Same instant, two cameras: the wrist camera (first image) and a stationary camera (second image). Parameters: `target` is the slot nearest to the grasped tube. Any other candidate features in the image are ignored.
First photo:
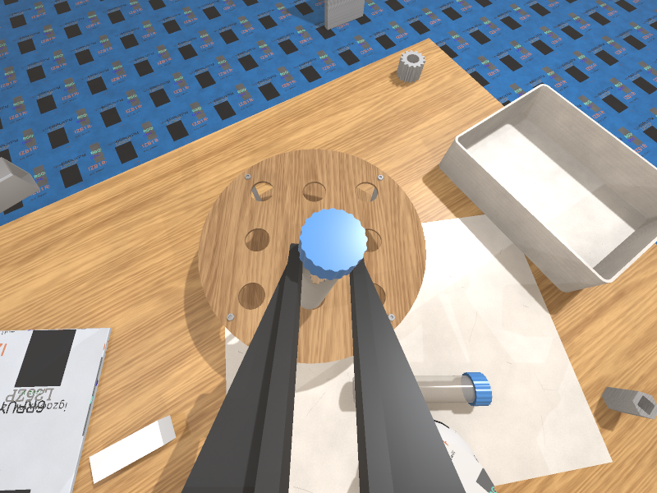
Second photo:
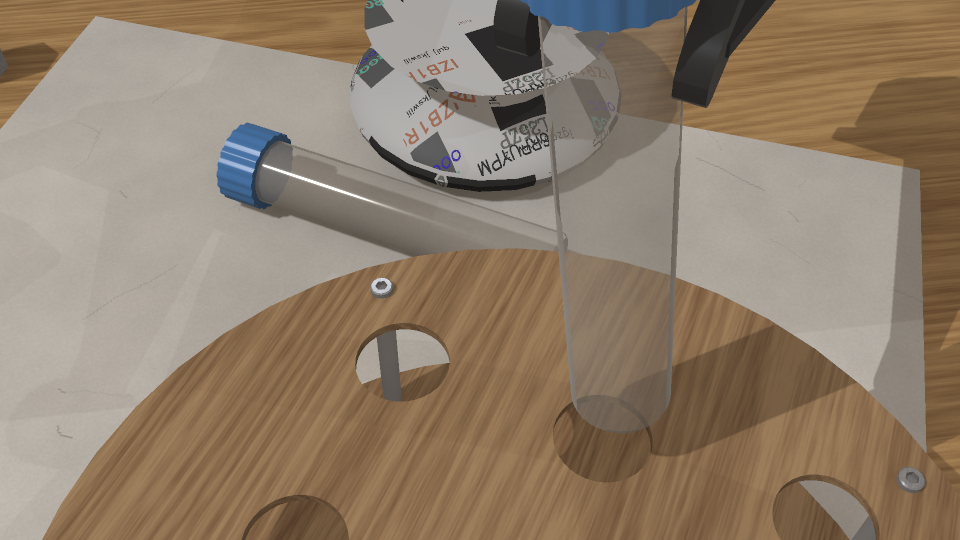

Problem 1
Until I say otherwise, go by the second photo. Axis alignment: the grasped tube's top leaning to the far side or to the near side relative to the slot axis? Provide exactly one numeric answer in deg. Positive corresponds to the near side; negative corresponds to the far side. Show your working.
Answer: If it were straight, the grasped tube would be seen about 33° from end-on
It's seen about 34° from end-on
Its top leans 34 - 33 = 1° to the far side, so its leading end points to the near side
Final answer: -1
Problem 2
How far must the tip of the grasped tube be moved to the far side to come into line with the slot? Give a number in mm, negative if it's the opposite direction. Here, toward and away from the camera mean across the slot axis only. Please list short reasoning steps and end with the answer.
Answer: Leading end at (620, 393), slot at (602, 437)
Gap along the axis ≈ 14.9 mm
Pushed straight in, it lands at (611, 430)
Its miss has a component of 8.7 px to the far side
Scale that way ≈ 4.05 px/mm
Offset = 8.7 / 4.05 = 2.1 mm
Final answer: -2.1
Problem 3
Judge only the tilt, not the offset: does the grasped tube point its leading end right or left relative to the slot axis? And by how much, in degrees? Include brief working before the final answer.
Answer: Leading end at (620, 393)
50 mm back along its center line: (616, 221)
If it were straight, that would be at (658, 229)
The difference has a component of 42.7 px left
At about 6.14 px/mm, that's 42.7 / 6.14 = 7.0 mm
Its top leans asin(7.0 / 50) = 8° that way, so its leading end points right
Final answer: right, 8 degrees
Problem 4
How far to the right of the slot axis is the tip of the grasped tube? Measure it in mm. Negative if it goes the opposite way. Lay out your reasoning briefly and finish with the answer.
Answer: Leading end at (620, 393), slot at (602, 437)
Gap along the axis ≈ 14.9 mm
Pushed straight in, it lands at (611, 430)
Its miss has a component of 7.6 px right
Scale that way ≈ 4.74 px/mm
Offset = 7.6 / 4.74 = 1.6 mm
Final answer: 1.6
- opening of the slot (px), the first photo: (312, 296)
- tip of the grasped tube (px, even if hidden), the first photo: (309, 295)
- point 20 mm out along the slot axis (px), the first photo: (310, 291)
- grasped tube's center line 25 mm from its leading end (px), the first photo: (312, 288)
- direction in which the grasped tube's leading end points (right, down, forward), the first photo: [-0.15, 0.36, 0.92]
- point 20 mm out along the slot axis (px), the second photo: (613, 386)
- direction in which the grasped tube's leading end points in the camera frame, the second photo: [0.12, 0.66, 0.74]
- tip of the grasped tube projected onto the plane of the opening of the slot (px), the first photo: (310, 299)
